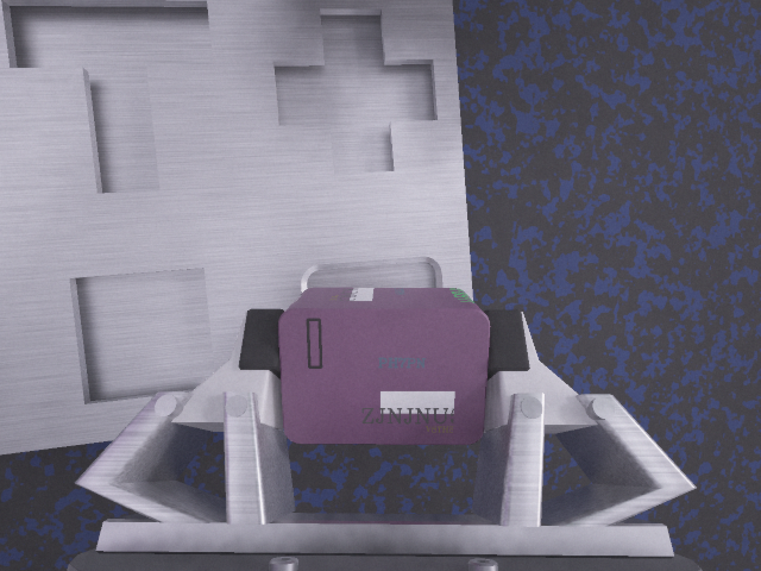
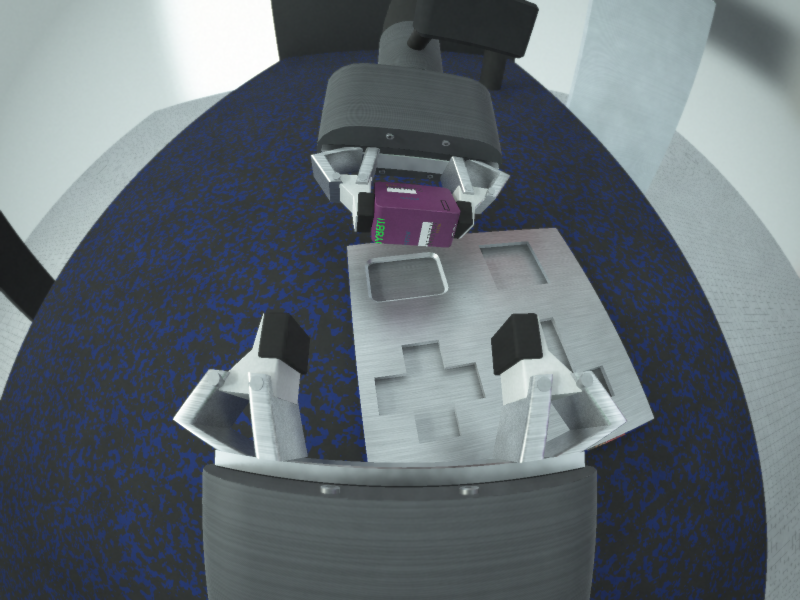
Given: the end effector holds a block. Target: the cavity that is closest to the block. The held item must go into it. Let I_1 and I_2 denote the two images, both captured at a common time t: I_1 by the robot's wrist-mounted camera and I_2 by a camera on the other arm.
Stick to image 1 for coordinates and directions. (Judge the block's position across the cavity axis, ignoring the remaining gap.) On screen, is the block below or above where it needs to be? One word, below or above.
below
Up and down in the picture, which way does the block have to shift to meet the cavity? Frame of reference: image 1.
Up
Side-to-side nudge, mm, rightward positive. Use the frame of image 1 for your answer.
2.4 mm
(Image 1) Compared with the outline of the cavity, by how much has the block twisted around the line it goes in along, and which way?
Clockwise, 4°.
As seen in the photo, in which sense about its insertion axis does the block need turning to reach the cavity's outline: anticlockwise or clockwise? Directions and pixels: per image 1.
anticlockwise
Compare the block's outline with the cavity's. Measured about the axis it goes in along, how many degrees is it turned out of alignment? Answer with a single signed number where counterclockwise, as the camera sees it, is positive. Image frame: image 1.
-4 degrees
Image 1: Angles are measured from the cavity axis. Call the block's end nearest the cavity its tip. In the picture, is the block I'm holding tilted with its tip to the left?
No
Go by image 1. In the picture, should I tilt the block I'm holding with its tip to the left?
Yes
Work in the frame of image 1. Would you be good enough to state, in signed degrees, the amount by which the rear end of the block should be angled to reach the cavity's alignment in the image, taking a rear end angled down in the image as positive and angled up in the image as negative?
-9°
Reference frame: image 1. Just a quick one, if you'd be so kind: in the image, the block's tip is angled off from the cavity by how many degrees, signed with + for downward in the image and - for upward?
-9°
